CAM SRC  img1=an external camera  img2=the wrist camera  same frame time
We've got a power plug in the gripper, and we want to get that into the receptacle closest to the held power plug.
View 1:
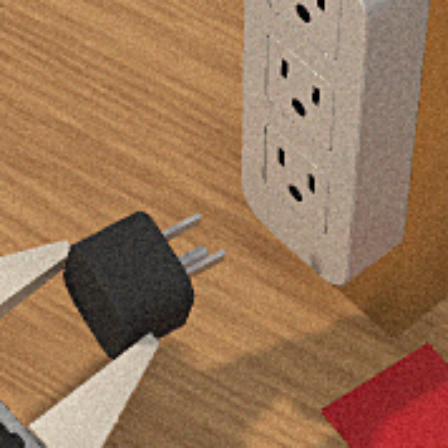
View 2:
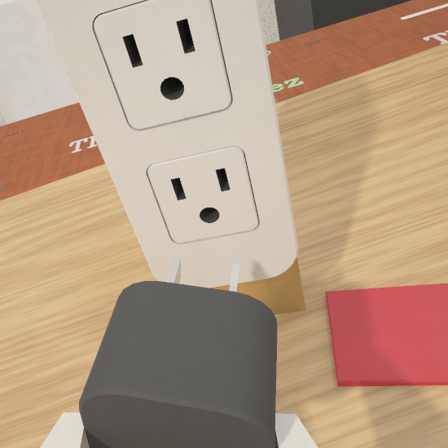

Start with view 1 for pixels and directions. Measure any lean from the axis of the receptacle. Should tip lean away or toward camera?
away
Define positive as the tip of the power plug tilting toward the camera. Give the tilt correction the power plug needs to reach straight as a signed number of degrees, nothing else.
-3.4
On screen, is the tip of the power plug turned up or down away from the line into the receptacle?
down
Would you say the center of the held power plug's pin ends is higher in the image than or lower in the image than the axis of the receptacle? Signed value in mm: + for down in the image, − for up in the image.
0
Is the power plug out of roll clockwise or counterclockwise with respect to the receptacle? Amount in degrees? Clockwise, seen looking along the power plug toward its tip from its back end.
Clockwise, 15.4°
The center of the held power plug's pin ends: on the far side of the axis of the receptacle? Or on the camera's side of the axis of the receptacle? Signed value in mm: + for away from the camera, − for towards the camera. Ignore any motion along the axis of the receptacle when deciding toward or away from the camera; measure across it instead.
0
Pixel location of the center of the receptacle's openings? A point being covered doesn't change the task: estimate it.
[295, 180]
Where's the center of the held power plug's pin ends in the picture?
[208, 243]
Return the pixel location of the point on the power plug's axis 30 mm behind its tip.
[117, 291]
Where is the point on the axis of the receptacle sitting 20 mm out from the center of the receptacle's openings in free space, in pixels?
[244, 218]
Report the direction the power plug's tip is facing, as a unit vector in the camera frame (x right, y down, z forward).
[0.82, -0.43, 0.39]
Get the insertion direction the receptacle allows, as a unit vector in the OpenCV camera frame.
[0.73, -0.52, 0.45]
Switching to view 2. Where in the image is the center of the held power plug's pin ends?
[205, 284]
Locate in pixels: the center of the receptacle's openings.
[204, 199]
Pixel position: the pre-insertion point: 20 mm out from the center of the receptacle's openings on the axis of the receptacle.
[205, 245]
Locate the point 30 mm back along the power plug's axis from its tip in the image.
[182, 409]
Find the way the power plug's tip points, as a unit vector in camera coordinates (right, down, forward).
[0.19, -0.62, 0.76]
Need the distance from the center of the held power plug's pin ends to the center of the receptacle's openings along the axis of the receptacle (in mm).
33 mm
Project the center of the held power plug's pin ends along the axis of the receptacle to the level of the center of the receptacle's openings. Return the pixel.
[204, 199]
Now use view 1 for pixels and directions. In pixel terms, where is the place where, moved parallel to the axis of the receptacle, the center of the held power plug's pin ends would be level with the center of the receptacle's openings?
[295, 180]
